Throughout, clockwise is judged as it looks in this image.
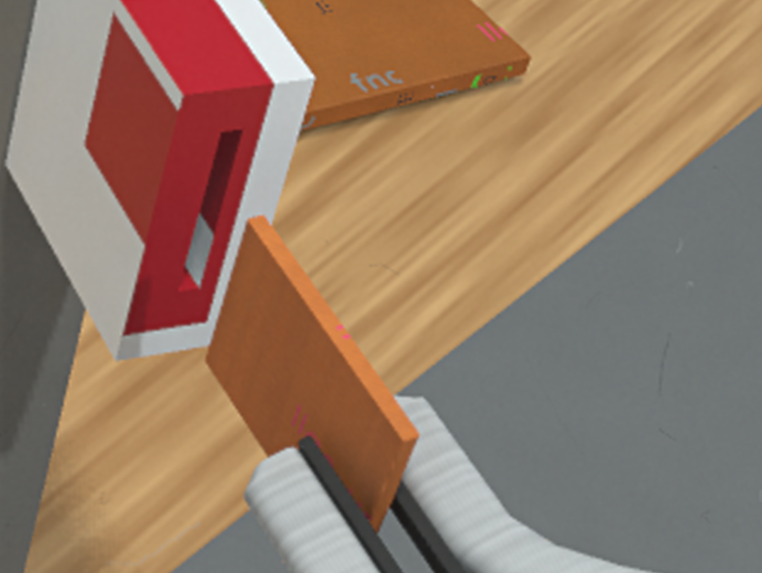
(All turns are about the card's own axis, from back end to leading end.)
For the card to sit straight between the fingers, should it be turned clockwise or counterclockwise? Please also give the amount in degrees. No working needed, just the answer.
counterclockwise, 19 degrees
